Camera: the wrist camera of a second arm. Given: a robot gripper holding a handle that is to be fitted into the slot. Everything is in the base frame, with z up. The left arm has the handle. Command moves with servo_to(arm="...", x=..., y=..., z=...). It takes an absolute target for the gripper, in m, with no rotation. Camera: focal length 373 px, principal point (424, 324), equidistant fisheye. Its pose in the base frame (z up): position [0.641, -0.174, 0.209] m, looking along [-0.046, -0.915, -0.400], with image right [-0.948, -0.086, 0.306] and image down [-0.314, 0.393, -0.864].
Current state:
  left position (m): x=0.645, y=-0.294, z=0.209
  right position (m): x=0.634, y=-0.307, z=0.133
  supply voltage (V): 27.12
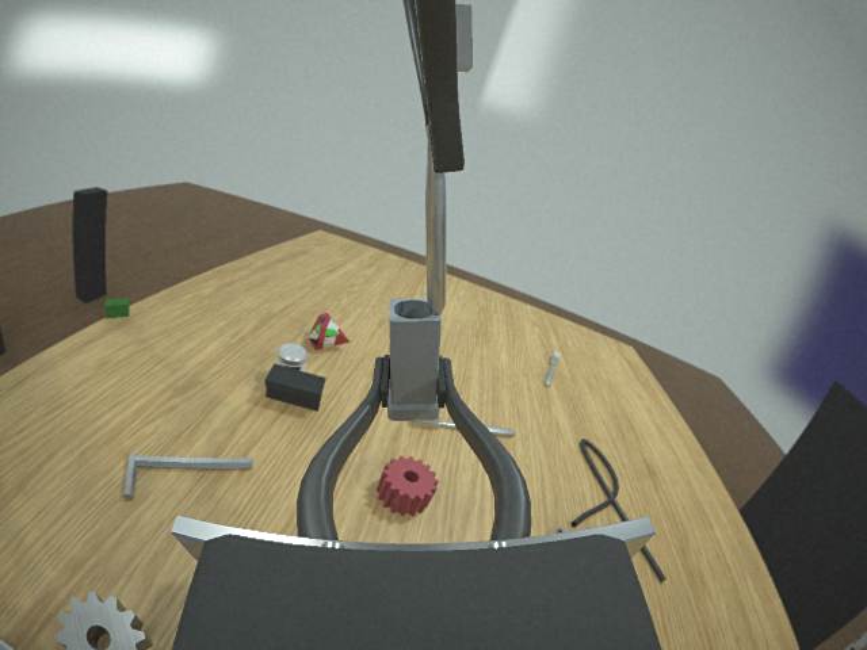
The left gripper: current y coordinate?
-0.294 m

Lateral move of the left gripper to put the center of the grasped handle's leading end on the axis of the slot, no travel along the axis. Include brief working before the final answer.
Now at x=0.645, y=-0.294, z=0.209
Move by x=0.008, y=-0.002, z=-0.002
x: 0.645 + 0.008 = 0.653
y: -0.294 - 0.002 = -0.296
z: 0.209 - 0.002 = 0.207
Answer: servo_to(arm="left", x=0.653, y=-0.296, z=0.207)

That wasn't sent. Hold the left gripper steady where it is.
servo_to(arm="left", x=0.645, y=-0.294, z=0.209)

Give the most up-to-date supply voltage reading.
27.12 V
